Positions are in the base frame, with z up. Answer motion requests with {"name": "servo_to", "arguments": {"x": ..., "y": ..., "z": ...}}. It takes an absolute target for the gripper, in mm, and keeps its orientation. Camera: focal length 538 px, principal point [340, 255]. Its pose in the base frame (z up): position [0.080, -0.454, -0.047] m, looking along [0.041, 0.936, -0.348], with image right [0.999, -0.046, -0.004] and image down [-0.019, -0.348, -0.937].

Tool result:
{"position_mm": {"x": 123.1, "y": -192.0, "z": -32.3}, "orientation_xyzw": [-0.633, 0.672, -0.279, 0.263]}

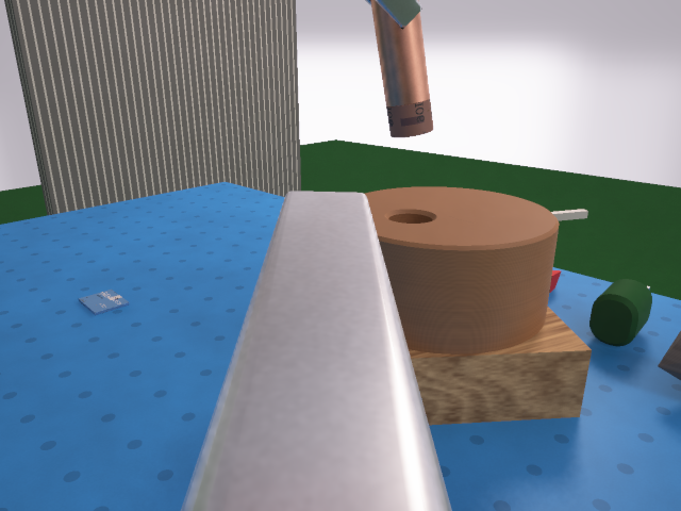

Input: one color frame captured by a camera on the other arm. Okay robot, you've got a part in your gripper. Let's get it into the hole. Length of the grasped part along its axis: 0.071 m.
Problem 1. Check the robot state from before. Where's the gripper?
{"x": 123.1, "y": -192.0, "z": -32.3}
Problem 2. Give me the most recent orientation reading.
[-0.633, 0.672, -0.279, 0.263]
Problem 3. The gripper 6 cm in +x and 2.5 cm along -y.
{"name": "servo_to", "arguments": {"x": 183.1, "y": -217.0, "z": -32.3}}
